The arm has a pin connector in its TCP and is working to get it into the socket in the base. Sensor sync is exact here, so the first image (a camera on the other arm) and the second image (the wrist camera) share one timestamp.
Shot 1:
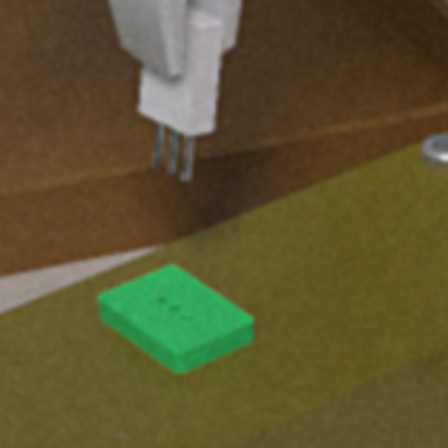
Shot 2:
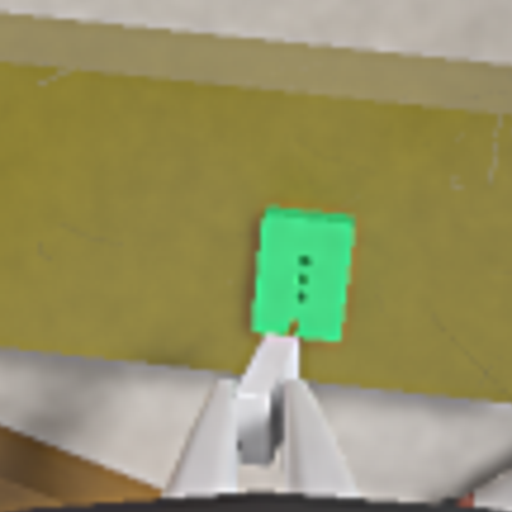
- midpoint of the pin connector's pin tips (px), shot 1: (171, 172)
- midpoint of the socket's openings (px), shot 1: (175, 307)
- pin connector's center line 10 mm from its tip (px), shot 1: (178, 90)
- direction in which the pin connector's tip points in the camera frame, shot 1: [-0.13, 0.90, 0.41]
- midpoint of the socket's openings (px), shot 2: (302, 279)
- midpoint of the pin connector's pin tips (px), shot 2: (295, 343)
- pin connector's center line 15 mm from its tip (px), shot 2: (262, 410)
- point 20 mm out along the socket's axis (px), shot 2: (294, 353)
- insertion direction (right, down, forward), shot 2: [0.07, -0.44, 0.90]
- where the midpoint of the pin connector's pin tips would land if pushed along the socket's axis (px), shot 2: (302, 275)
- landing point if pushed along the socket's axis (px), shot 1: (178, 310)
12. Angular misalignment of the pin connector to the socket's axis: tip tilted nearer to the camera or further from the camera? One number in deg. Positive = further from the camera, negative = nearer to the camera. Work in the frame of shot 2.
-2
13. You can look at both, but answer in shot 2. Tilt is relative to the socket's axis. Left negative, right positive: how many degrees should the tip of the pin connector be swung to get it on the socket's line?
-10°
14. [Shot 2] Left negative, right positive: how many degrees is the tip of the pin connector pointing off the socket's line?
10°
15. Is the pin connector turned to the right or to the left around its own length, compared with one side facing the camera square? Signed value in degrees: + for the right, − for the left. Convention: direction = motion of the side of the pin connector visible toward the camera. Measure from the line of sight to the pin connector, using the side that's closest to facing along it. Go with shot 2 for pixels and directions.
-22
